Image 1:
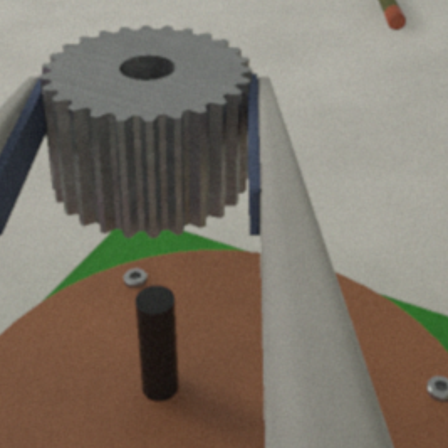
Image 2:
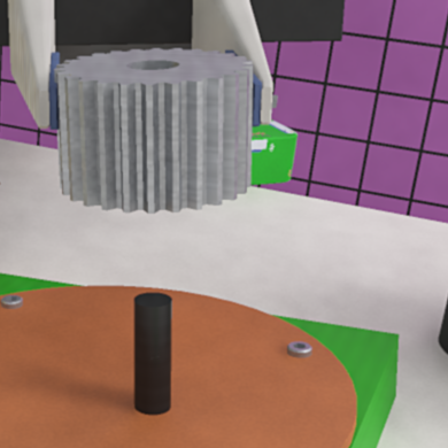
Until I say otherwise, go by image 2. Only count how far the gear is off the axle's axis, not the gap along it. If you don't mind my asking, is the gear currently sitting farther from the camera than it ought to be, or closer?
closer

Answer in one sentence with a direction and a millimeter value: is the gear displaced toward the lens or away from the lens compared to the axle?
It is displaced 5.1 mm toward the lens.
